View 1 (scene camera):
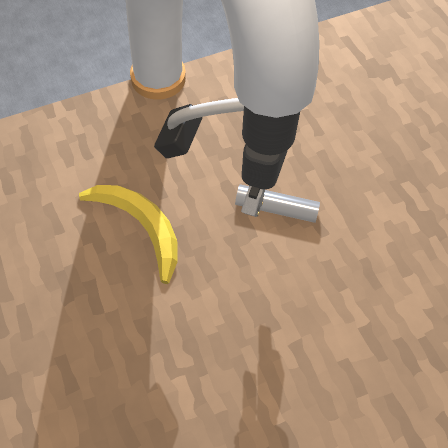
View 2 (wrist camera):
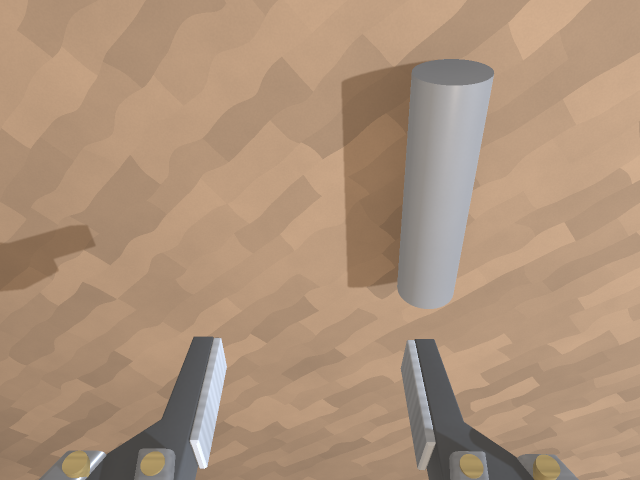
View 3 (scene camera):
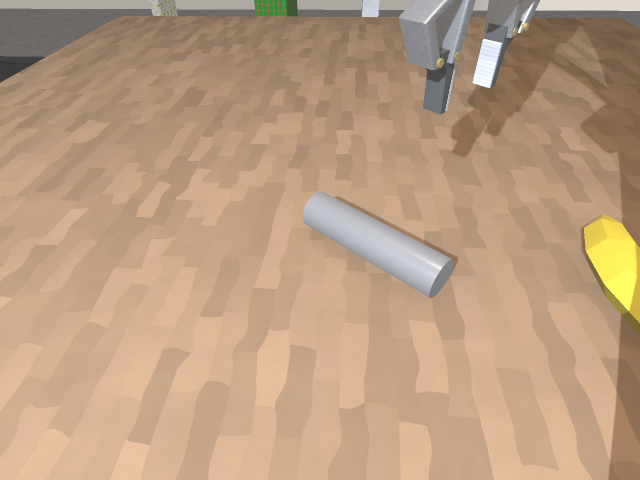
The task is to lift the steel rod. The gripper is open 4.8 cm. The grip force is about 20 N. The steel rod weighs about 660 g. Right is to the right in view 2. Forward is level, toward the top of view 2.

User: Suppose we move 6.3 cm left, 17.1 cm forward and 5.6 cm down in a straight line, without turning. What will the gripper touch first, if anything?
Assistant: Nothing
